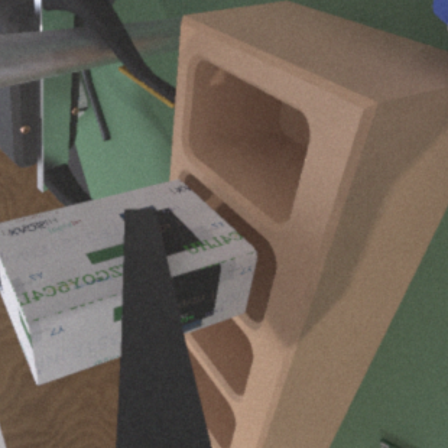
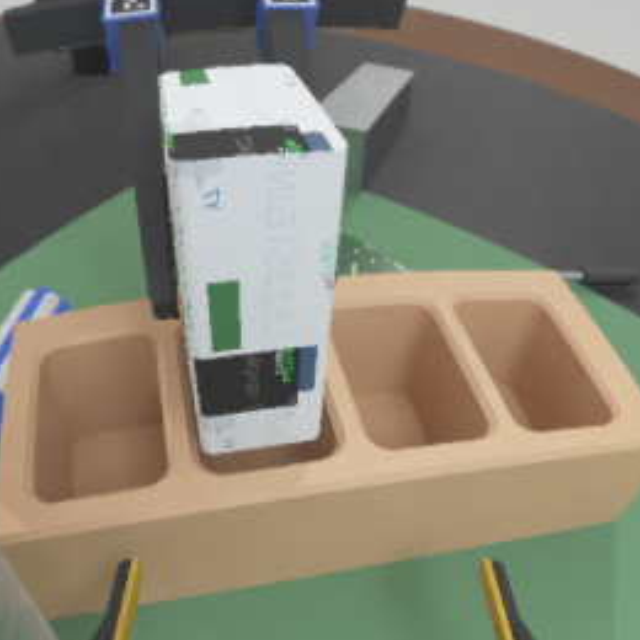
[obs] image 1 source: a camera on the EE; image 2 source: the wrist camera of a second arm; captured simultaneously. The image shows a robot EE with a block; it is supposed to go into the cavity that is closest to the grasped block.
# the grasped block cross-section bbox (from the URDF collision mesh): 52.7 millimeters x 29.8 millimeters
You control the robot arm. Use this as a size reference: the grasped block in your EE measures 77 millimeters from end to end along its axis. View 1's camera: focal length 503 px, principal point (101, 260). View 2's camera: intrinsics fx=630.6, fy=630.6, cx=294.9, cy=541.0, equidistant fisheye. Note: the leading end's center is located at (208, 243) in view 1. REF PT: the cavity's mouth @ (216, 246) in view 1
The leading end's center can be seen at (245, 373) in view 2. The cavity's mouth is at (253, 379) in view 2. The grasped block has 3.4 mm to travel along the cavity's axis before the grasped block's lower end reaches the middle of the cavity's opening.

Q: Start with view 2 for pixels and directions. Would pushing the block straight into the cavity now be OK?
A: Yes. It's lined up and straight, so slide it straight in.
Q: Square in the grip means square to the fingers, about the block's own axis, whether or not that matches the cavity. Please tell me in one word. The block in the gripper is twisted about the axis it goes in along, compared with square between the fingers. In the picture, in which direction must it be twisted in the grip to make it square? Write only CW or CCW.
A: CW
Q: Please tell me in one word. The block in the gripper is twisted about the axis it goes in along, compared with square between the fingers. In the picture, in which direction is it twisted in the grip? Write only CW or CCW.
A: CCW
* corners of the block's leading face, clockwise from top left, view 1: (176, 176), (259, 251), (244, 317), (171, 236)
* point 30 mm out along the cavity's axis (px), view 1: (146, 267)
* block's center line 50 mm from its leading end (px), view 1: (84, 279)
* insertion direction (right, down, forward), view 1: [0.92, -0.26, 0.29]
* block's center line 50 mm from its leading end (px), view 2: (241, 213)
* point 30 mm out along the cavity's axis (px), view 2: (252, 293)
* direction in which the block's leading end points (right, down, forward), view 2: [-0.04, 0.51, 0.86]
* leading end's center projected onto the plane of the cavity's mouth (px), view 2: (246, 382)
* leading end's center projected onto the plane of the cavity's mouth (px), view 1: (216, 240)
